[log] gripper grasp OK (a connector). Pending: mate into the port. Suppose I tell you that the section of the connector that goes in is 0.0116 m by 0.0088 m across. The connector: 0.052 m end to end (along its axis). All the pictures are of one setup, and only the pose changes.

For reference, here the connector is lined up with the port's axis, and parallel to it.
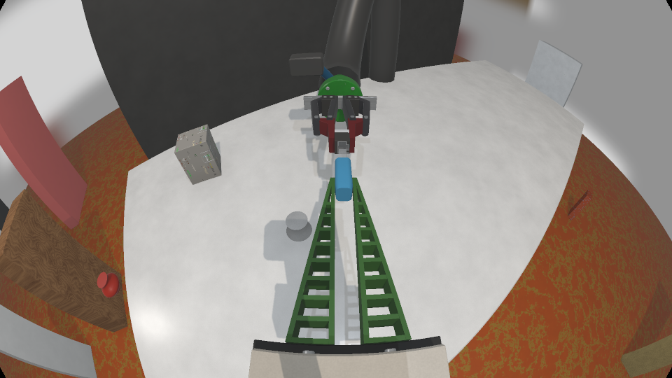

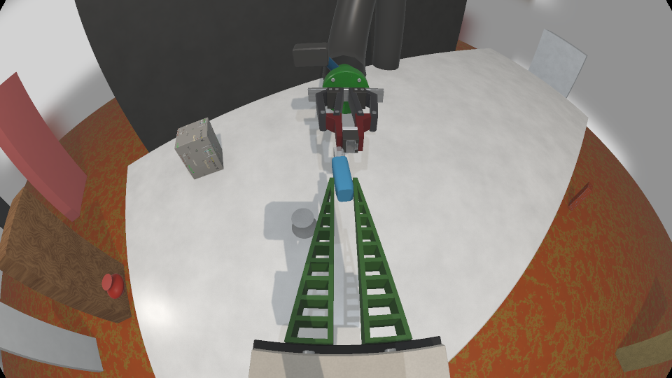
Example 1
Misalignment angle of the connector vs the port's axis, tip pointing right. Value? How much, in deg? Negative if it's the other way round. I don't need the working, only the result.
-6
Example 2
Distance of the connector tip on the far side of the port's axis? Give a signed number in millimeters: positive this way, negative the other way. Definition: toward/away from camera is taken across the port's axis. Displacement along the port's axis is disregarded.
+1.5
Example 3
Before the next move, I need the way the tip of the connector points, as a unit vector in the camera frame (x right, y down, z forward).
[-0.11, -0.72, 0.69]
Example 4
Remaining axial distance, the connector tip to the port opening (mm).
5.3 mm

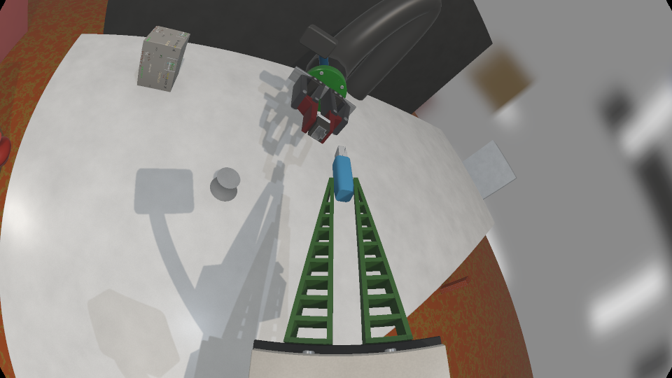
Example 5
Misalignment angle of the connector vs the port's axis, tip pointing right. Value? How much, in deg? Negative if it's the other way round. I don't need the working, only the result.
-3
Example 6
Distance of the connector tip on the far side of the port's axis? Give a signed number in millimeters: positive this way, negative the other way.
+10.3
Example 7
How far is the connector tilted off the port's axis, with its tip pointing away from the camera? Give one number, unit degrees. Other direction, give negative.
-5
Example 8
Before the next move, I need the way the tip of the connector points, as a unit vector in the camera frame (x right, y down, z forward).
[-0.05, -0.74, 0.67]
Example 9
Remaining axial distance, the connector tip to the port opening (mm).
12.3 mm
